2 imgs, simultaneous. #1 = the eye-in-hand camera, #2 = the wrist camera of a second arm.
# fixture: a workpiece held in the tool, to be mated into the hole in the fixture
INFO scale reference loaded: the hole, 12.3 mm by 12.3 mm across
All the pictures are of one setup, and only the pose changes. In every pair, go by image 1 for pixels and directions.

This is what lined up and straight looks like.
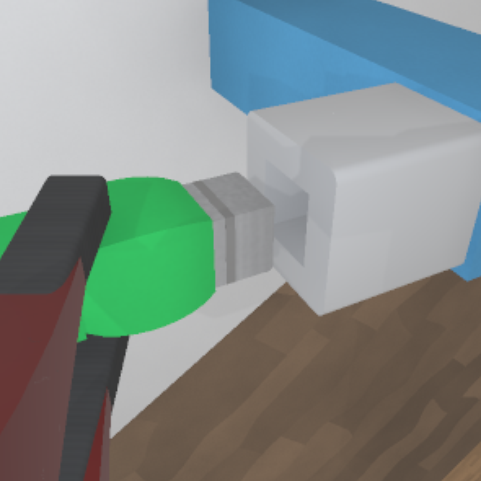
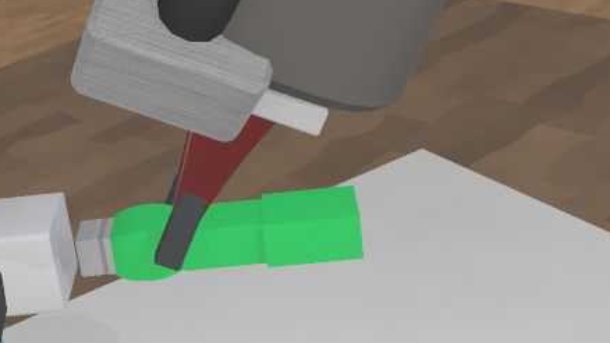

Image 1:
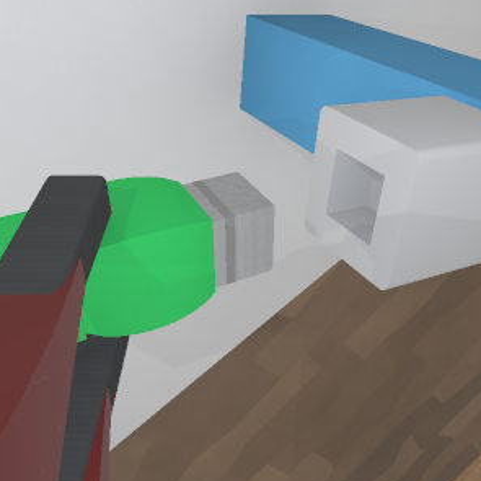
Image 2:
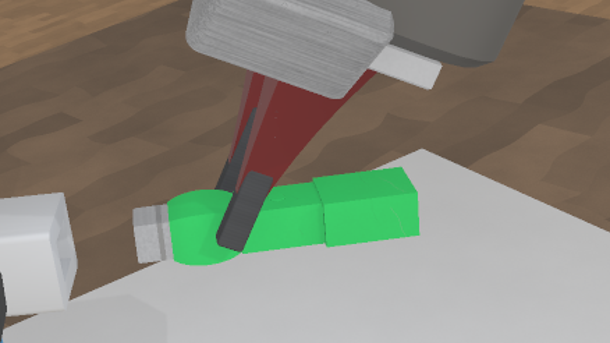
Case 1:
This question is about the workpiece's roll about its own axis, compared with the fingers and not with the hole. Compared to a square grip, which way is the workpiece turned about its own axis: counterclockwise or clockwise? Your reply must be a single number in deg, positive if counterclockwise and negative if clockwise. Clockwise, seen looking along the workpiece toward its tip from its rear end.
0
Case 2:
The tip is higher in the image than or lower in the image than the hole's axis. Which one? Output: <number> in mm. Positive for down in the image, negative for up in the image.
1
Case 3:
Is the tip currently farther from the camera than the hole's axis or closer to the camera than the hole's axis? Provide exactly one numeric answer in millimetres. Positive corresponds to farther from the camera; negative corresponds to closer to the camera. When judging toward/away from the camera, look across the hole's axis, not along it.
-2
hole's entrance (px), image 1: [353, 196]
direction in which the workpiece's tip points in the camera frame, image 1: [0.89, -0.27, 0.37]

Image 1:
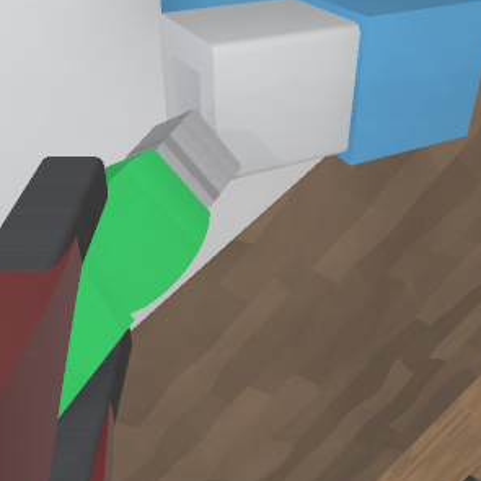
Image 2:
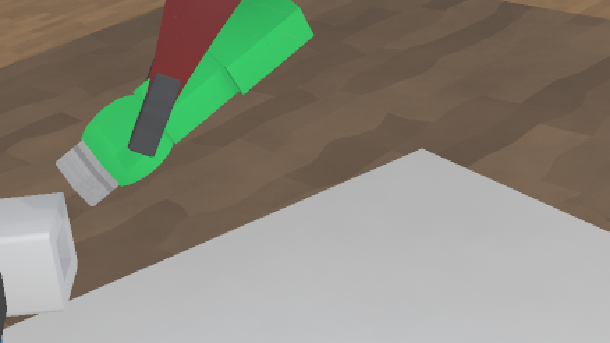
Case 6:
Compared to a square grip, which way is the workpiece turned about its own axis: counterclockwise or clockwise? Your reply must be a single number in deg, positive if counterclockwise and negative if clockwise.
32
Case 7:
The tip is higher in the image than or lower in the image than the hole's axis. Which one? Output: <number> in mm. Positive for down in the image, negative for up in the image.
7
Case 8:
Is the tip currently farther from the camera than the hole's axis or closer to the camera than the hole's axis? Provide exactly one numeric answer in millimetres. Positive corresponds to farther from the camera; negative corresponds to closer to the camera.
-18
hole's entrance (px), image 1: [187, 97]
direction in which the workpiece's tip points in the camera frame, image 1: [0.52, -0.73, 0.43]
